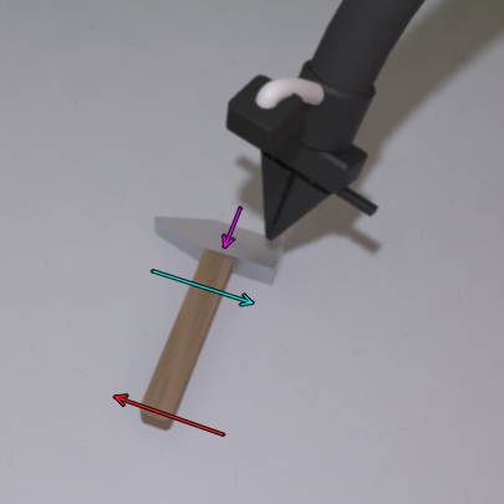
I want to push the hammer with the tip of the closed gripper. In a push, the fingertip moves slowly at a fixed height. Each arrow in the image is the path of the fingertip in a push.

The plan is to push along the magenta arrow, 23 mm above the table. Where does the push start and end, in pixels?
From (240, 207) to (224, 246)

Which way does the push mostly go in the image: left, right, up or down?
down

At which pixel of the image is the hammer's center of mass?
(224, 255)

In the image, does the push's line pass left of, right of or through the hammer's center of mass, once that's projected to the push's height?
Through it

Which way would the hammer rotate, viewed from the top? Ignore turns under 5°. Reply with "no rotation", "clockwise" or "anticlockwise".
no rotation
